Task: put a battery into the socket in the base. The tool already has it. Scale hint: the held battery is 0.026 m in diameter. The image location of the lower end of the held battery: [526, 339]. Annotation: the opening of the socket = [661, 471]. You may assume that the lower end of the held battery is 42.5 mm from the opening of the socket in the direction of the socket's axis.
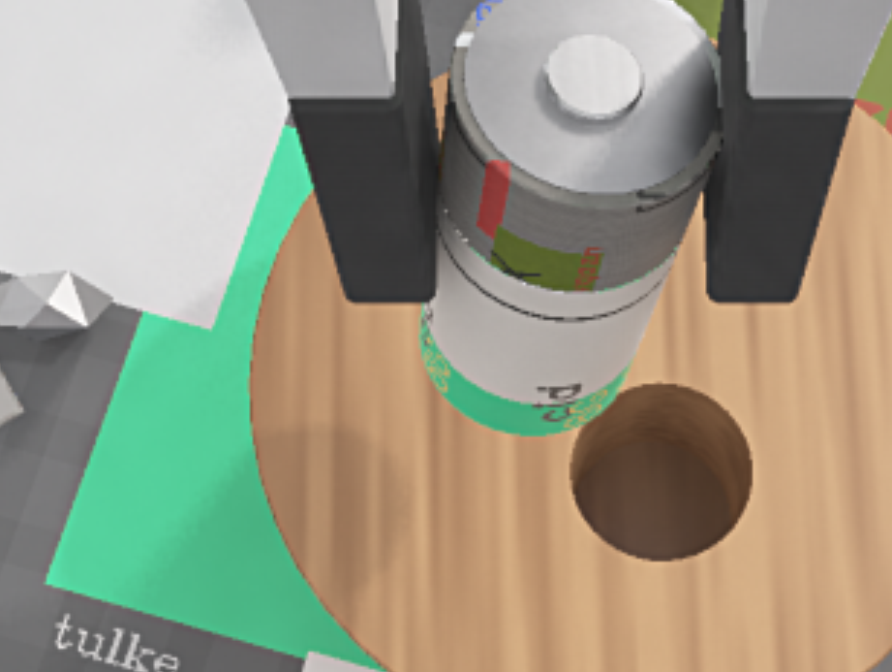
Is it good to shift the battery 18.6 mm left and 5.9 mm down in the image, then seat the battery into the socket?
No. That move goes the wrong way. Tilt the battery's rear end 9° left and 9° down in the image, pivoting on its tip. Move the battery 18.6 mm right and 5.9 mm down in the image. Then guide it straight in.
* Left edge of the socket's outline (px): [569, 471]
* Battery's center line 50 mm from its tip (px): [592, 83]
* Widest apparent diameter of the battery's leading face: 214 px
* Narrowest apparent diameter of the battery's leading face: 188 px
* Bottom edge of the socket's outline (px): [662, 561]
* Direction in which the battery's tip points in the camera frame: [-0.15, 0.35, 0.92]
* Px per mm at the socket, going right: 6.8
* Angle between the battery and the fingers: 9°
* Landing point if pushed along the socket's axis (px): [535, 432]
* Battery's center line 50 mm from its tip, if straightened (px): [507, 156]
